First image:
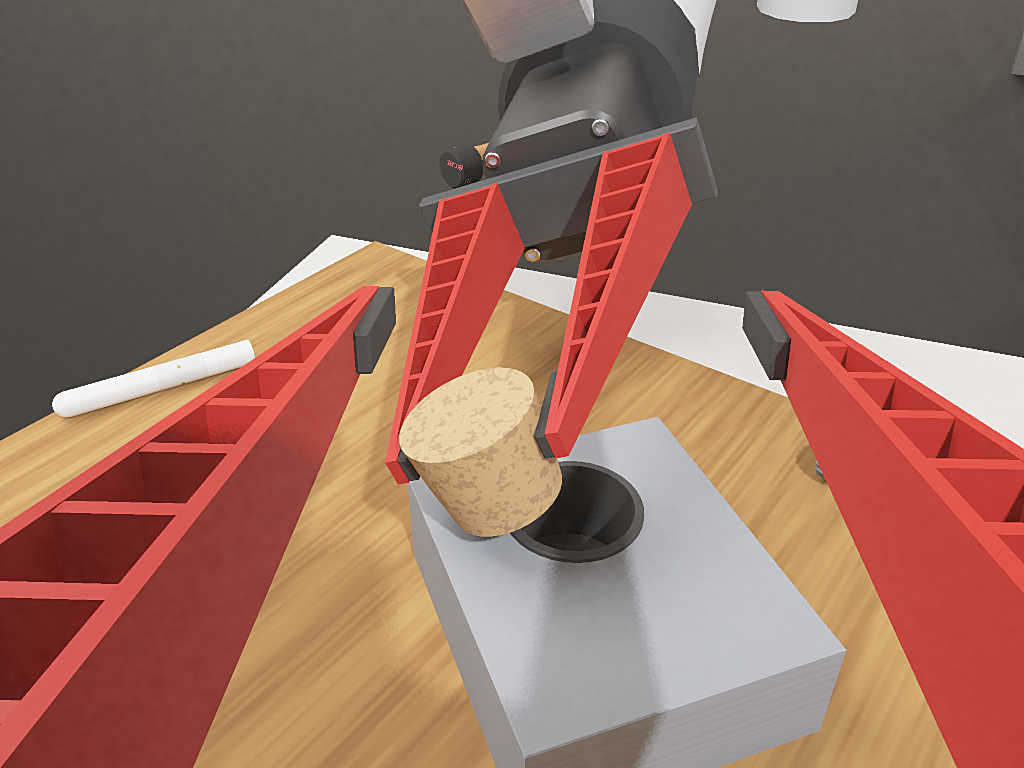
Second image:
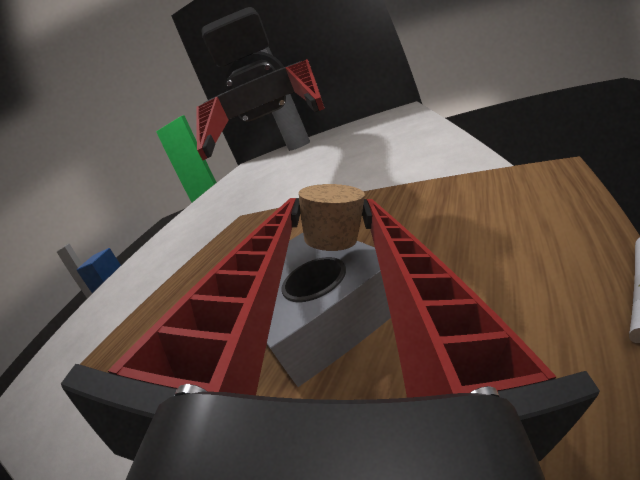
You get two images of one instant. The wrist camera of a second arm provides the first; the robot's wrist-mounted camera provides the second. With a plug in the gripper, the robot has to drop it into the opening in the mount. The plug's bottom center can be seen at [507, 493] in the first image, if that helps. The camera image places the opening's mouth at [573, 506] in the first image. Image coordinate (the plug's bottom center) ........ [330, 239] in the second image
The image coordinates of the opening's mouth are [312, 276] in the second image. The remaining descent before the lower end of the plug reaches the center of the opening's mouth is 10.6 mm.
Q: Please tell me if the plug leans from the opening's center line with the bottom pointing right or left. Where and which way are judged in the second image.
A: left

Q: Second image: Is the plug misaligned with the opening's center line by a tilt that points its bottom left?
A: yes

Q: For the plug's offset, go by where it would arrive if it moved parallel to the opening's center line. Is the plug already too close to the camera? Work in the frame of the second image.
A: No

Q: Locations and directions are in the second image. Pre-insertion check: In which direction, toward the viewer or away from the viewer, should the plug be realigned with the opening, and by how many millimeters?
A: Toward the viewer, 7 mm
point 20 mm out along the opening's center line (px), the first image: [576, 437]
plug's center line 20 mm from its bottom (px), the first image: [471, 423]
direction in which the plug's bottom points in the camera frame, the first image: [0.37, 0.78, 0.51]
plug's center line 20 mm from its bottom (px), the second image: [331, 198]
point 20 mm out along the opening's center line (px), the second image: [295, 241]
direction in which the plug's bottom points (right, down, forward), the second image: [0.00, 0.92, 0.40]
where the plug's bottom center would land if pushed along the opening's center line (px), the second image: [338, 257]
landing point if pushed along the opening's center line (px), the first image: [507, 529]

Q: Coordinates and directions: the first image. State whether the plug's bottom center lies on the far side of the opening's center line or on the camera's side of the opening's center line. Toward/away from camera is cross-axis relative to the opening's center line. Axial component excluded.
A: camera's side
